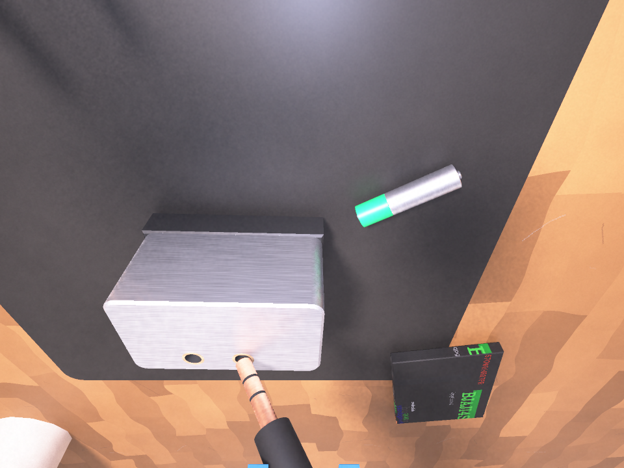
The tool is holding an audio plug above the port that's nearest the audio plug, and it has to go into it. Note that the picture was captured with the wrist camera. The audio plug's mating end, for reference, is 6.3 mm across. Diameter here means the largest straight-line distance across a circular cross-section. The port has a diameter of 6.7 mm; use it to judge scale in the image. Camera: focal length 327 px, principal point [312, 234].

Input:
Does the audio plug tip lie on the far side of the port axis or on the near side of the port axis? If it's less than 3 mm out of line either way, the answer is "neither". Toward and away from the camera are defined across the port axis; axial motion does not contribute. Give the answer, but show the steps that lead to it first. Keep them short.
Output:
Tip at [242, 361], port at [243, 359]
Gap along the axis ≈ 1.2 mm
Pushed straight in, it lands at [242, 358]
Its miss has a component of 1.0 px to the near side
Scale that way ≈ 1.3 px/mm
Offset = 1.0 / 1.3 = 0.8 mm
=> neither
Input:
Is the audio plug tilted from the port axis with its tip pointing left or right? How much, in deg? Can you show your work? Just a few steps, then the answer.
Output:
Tip at [242, 361]
30 mm back along its center line: [272, 430]
If it were straight, that would be at [227, 444]
The difference has a component of 42.0 px right
At about 2.96 px/mm, that's 42.0 / 2.96 = 14.2 mm
Its rear end leans asin(14.2 / 30) = 28° that way, so its tip points left
=> Left, 28 deg
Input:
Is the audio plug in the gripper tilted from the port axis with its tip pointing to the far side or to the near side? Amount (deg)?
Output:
Far side, 9 deg
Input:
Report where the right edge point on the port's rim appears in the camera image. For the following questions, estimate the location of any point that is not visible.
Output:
[251, 360]
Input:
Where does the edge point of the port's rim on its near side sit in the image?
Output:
[243, 355]
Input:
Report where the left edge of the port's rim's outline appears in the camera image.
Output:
[234, 358]
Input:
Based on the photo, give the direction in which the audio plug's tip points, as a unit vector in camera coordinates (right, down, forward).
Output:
[-0.49, -0.52, 0.70]
